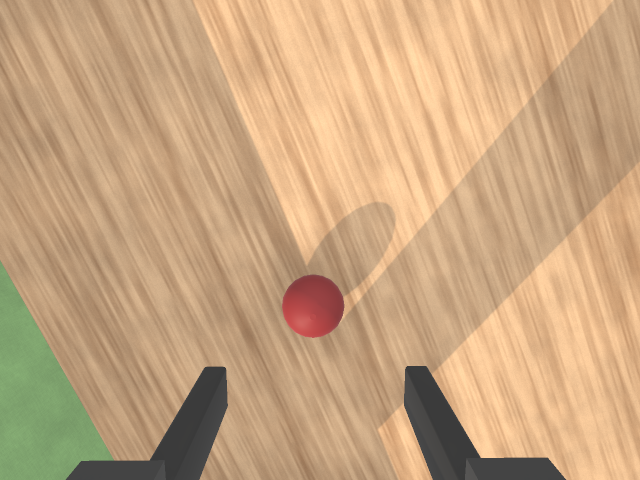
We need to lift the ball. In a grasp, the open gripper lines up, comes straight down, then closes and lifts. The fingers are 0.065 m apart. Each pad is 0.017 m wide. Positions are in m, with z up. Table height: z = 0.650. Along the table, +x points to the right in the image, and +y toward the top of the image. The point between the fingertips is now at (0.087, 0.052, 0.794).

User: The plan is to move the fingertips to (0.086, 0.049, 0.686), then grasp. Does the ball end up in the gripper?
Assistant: No.
